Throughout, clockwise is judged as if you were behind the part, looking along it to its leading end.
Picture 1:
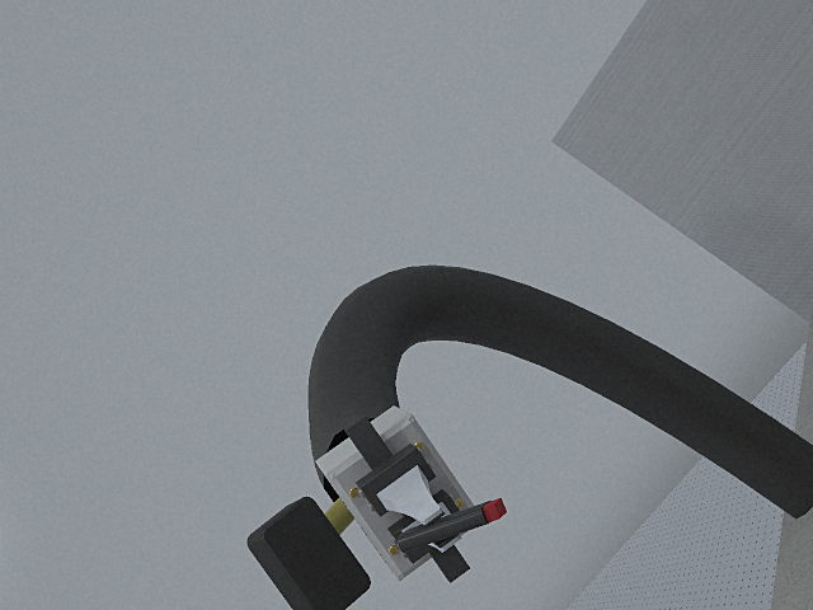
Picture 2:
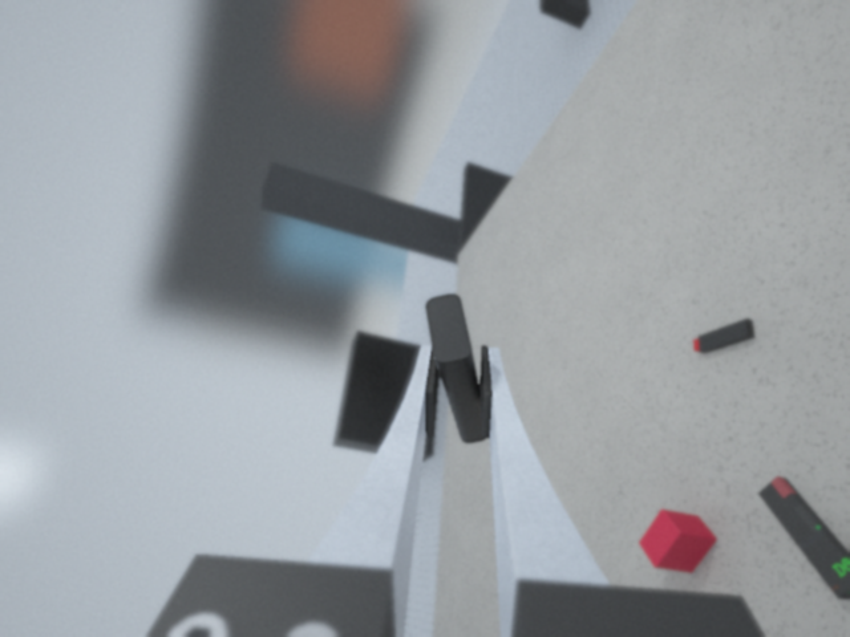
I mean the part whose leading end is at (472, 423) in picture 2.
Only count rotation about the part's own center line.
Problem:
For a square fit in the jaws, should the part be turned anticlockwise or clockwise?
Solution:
clockwise
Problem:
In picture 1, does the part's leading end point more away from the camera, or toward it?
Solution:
toward
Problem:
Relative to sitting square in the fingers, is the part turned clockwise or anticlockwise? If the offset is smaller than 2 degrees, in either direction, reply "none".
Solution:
anticlockwise
